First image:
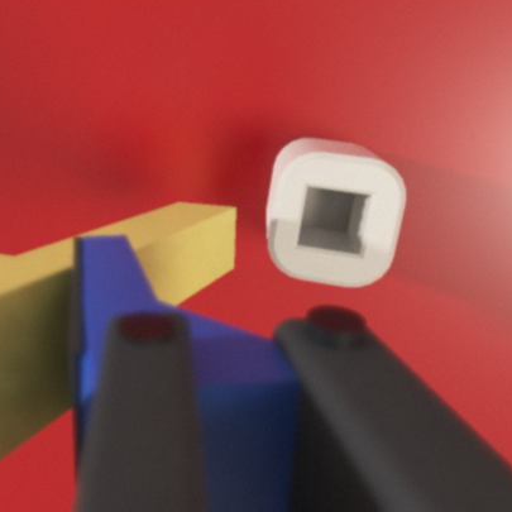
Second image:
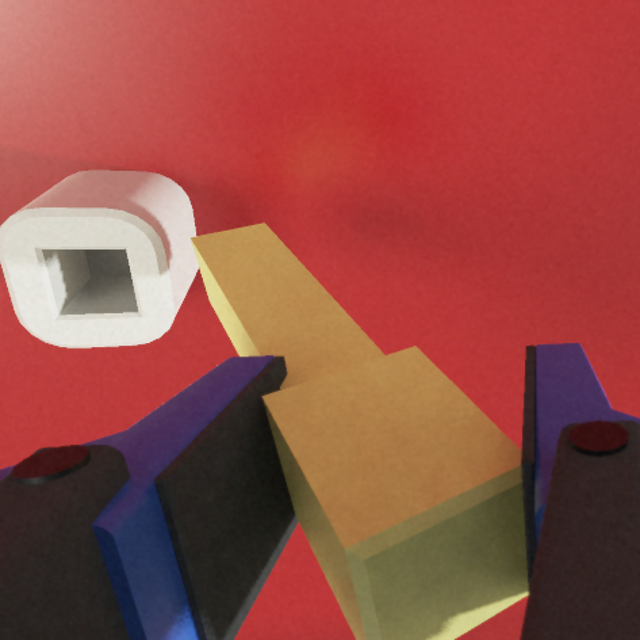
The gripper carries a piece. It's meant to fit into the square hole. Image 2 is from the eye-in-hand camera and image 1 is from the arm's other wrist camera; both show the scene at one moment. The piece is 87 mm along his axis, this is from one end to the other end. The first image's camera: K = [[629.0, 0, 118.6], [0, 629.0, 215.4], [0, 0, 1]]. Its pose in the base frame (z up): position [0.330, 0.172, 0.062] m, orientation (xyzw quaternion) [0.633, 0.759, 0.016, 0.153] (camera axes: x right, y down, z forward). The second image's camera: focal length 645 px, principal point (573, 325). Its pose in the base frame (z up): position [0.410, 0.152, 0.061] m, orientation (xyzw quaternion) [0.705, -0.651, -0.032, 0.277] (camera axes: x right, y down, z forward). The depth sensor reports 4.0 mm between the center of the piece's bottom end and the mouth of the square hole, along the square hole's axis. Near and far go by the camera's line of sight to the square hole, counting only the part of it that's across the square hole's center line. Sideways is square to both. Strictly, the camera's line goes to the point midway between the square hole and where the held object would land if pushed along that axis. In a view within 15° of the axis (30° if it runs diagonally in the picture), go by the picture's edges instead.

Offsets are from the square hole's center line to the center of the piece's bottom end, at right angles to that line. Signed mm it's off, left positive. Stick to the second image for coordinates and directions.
-17.5 mm
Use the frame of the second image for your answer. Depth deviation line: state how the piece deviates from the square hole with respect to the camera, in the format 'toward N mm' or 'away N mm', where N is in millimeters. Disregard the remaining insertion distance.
toward 17.9 mm
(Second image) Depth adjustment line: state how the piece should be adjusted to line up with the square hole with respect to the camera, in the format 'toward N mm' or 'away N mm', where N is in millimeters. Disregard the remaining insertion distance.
away 17.9 mm
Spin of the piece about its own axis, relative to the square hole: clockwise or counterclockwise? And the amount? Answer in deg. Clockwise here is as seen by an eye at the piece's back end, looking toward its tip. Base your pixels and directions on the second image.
7° counterclockwise
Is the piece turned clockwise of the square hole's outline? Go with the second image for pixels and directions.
No.
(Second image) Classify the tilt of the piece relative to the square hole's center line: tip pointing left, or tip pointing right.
Left
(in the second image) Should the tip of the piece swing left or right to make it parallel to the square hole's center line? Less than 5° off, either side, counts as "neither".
Right
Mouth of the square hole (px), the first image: (334, 221)
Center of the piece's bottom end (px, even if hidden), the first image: (207, 233)
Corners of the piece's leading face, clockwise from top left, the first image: (184, 206), (233, 210), (231, 262), (183, 255)
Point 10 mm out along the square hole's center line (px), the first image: (340, 233)
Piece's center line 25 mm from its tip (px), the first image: (151, 260)
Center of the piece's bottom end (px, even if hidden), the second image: (236, 260)
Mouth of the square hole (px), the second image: (91, 283)
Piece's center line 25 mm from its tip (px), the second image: (273, 312)
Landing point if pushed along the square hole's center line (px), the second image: (238, 252)
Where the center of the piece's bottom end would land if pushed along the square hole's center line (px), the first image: (209, 229)
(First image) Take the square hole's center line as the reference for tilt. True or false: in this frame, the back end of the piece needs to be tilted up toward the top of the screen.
False
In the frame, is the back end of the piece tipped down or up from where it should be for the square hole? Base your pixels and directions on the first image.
up
